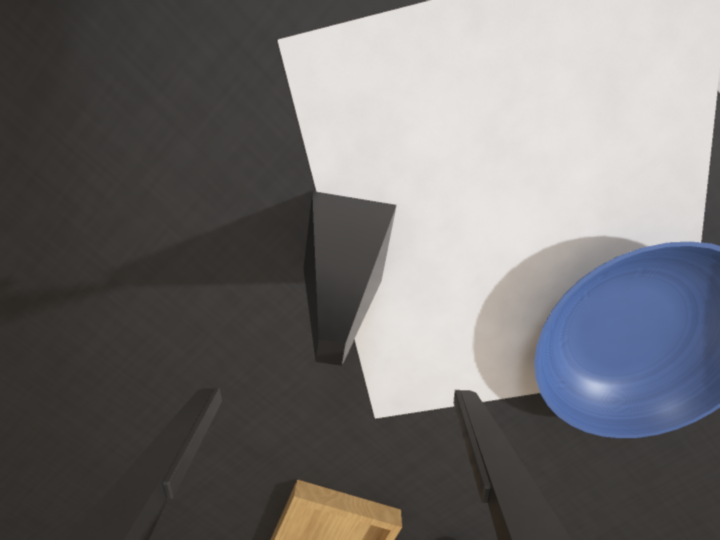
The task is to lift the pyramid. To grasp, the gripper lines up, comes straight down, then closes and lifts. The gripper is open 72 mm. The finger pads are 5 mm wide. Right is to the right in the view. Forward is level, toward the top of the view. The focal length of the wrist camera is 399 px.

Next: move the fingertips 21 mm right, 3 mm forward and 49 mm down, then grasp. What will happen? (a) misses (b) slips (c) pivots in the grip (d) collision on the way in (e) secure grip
b

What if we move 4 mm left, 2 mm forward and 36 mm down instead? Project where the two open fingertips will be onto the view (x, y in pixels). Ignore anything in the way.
[241, 329] and [425, 329]

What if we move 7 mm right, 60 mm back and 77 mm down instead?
[297, 389] and [429, 390]

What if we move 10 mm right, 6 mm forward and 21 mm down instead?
[266, 340] and [470, 341]

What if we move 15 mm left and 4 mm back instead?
[177, 403] and [405, 405]

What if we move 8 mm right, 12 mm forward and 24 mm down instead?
[262, 321] and [466, 322]

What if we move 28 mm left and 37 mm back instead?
[154, 478] and [361, 481]

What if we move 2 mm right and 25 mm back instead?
[238, 455] and [454, 457]
